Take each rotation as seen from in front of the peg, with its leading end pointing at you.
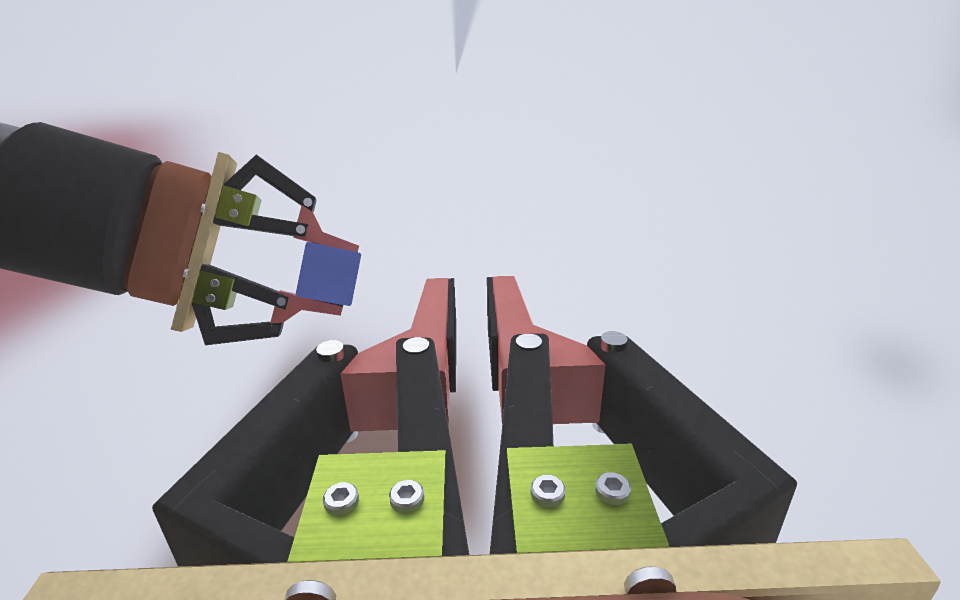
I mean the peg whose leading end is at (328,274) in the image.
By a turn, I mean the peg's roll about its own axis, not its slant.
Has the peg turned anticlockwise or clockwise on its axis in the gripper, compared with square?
Anticlockwise
